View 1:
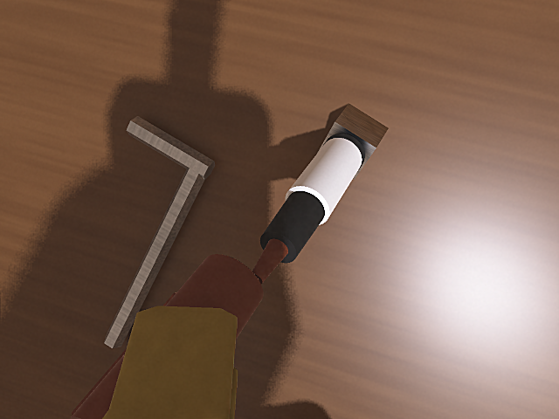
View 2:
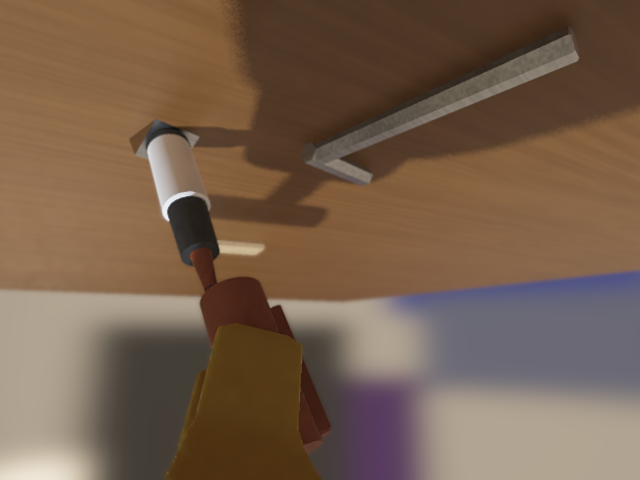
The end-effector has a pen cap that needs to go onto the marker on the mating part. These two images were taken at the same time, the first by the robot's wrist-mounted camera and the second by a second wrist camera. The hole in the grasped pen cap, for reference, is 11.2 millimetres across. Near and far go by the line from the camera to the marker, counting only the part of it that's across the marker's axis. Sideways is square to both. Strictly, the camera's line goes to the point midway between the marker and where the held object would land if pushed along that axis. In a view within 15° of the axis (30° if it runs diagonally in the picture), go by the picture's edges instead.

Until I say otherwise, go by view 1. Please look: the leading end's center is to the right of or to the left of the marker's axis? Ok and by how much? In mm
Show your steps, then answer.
Leading end at (233, 279), marker at (255, 279)
Gap along the axis ≈ 2.4 mm
Pushed straight on, it lands at (239, 271)
Its miss has a component of 17.9 px left
Scale that way ≈ 4.58 px/mm
Offset = 17.9 / 4.58 = 3.9 mm
So: left, 3.9 mm
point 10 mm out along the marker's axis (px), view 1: (231, 314)
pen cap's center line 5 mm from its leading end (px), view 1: (220, 296)
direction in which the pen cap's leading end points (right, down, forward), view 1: [0.45, -0.58, 0.68]
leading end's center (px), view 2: (231, 294)
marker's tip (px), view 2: (211, 288)
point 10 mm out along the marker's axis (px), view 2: (222, 324)
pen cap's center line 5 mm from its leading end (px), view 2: (237, 312)
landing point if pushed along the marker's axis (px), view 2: (228, 286)
